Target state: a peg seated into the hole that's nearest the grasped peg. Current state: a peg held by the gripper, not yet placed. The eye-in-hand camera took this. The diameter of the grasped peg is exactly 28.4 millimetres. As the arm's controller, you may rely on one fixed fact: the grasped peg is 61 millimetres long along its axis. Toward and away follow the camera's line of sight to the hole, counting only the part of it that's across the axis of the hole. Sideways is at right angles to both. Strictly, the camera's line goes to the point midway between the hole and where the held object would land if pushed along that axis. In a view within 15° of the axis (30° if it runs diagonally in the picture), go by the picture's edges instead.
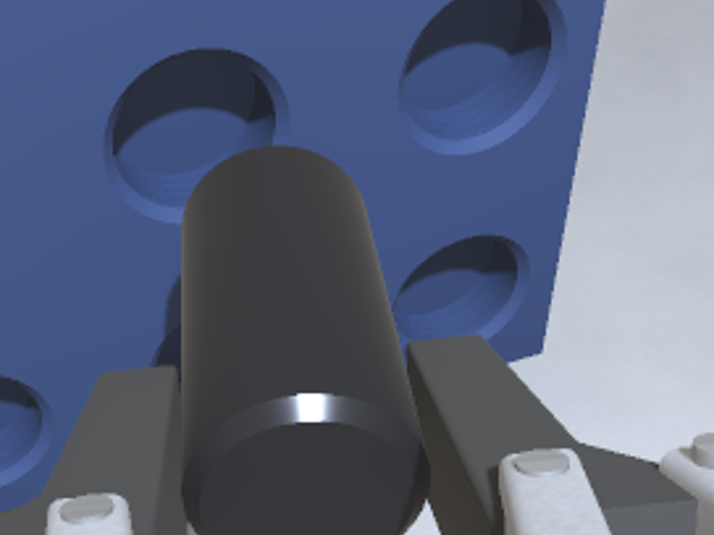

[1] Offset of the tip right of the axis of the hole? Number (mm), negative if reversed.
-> 3.8
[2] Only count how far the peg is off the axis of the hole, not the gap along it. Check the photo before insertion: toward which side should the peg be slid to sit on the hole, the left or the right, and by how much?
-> The left, 3.8 mm
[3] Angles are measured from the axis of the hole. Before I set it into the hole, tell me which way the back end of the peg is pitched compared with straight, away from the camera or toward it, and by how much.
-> Toward the camera by 11.6°
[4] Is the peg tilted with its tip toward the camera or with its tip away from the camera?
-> It's tilted 11.6° with its tip away from the camera.
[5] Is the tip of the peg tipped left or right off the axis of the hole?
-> Right
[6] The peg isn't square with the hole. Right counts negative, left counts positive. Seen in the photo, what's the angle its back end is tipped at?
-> 11.9°
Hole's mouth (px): (199, 141)
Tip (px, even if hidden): (273, 225)
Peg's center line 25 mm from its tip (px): (285, 320)
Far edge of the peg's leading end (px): (303, 285)
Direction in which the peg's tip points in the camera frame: [-0.07, -0.67, 0.74]
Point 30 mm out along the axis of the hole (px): (255, 244)
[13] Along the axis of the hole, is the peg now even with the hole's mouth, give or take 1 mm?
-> No
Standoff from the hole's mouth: 26.6 mm
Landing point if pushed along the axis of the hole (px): (222, 136)
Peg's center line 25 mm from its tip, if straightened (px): (333, 327)
